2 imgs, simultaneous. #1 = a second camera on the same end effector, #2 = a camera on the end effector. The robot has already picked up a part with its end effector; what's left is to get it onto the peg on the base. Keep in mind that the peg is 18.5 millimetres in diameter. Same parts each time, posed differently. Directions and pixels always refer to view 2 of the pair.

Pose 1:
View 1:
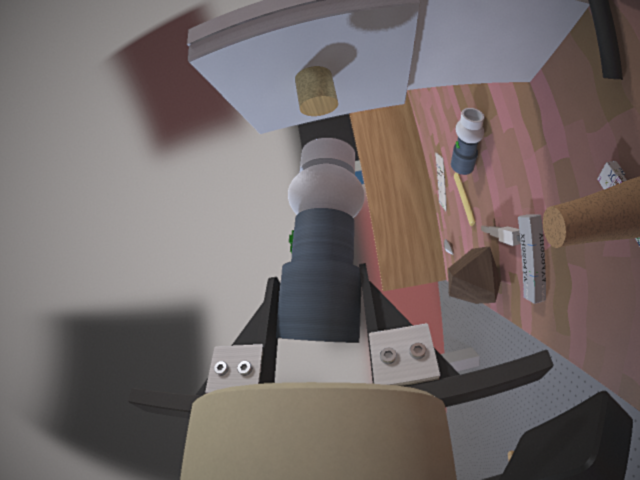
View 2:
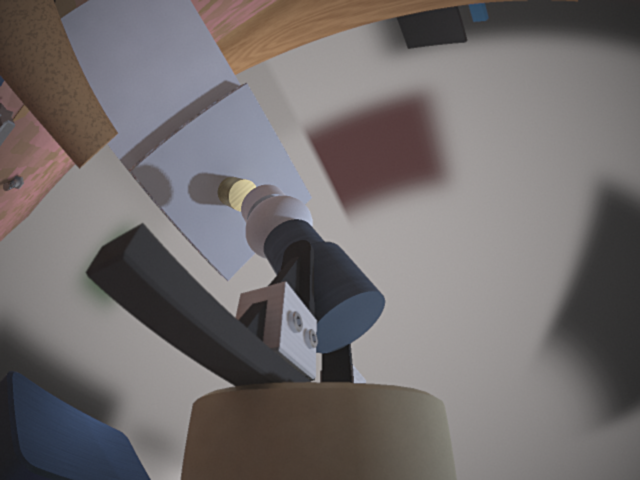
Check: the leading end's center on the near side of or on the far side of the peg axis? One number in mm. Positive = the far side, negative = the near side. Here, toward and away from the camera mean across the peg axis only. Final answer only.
-1

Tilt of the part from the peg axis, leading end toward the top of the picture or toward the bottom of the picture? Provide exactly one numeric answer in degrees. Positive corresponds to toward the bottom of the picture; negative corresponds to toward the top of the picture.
-20

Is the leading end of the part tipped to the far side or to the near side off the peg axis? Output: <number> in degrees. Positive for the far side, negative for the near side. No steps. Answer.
1

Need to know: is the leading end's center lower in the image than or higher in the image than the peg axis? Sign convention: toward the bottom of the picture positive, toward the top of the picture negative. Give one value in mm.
1

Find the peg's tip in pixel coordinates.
(243, 195)

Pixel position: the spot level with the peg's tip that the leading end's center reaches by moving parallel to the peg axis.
(241, 197)

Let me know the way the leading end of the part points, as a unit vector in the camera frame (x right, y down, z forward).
[-0.48, -0.57, 0.67]

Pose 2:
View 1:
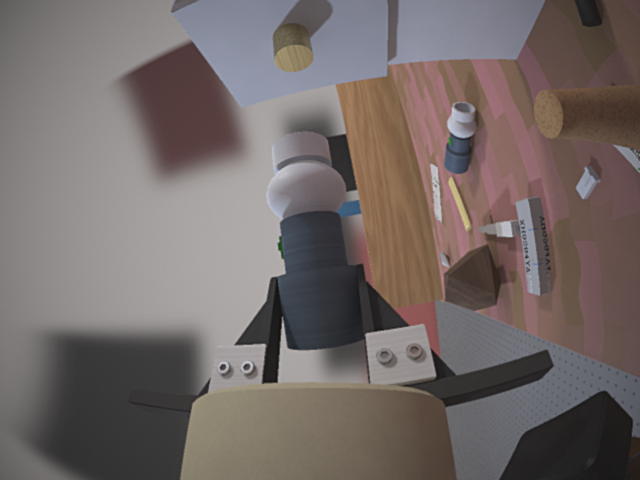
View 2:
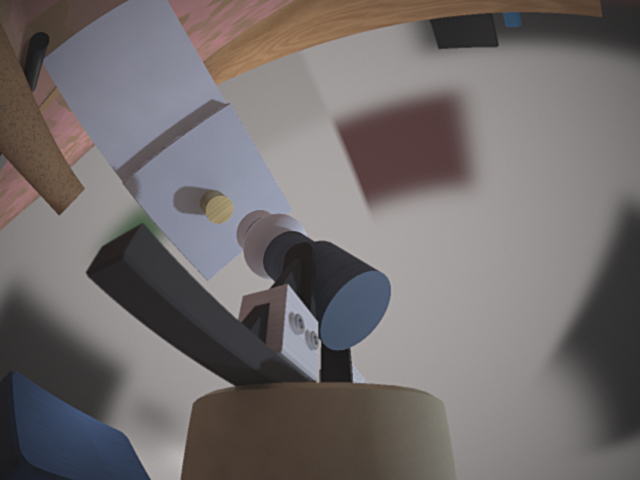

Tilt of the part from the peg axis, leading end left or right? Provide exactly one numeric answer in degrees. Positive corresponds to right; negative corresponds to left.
0

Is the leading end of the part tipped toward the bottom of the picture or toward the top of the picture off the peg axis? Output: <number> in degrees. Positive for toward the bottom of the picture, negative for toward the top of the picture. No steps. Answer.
0

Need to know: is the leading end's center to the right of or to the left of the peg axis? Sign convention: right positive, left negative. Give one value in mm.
7

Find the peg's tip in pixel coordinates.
(219, 209)

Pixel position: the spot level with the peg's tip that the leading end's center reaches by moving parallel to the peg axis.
(229, 208)

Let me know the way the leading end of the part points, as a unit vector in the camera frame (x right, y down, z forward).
[-0.56, -0.35, 0.75]

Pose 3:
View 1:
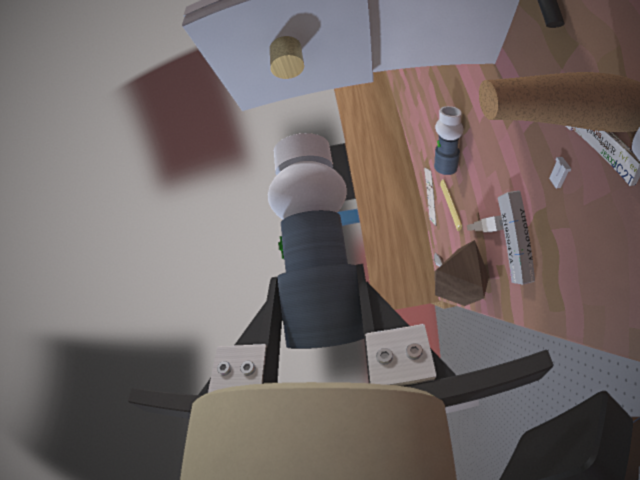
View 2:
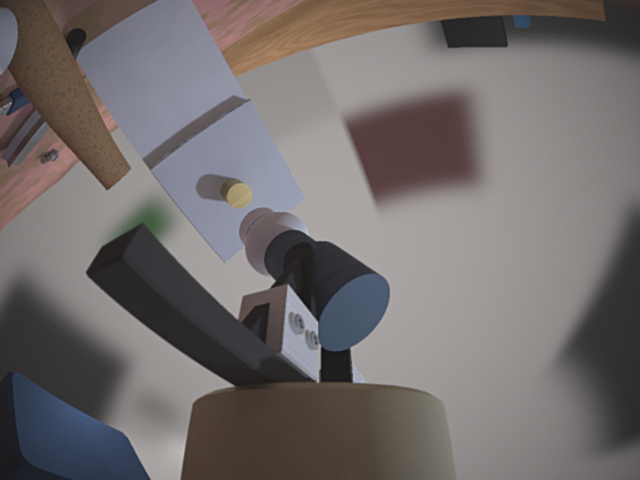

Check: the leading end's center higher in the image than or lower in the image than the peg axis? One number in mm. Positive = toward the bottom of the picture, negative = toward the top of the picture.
0

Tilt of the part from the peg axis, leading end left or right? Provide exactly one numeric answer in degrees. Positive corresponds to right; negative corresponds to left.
0

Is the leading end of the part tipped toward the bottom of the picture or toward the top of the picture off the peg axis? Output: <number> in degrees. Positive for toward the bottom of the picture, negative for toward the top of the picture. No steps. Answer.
0

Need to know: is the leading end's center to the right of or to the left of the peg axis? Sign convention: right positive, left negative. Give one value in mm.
-9

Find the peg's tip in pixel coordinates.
(239, 196)

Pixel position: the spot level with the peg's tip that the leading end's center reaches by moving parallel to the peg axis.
(228, 199)

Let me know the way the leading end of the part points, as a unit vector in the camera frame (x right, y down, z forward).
[-0.54, -0.38, 0.75]
